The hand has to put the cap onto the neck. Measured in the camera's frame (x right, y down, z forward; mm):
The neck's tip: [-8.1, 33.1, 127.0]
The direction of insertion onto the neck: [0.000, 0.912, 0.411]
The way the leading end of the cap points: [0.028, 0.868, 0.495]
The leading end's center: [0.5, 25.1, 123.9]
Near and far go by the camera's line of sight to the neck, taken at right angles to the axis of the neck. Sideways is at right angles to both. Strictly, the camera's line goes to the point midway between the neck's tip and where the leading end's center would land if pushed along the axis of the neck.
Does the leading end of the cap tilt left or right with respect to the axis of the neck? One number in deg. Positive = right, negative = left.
2
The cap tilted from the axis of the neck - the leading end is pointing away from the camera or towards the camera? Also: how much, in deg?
5° away
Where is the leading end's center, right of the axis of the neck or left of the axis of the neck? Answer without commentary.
right
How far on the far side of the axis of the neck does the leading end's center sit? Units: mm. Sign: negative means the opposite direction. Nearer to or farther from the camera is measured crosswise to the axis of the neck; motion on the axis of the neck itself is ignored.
0.1
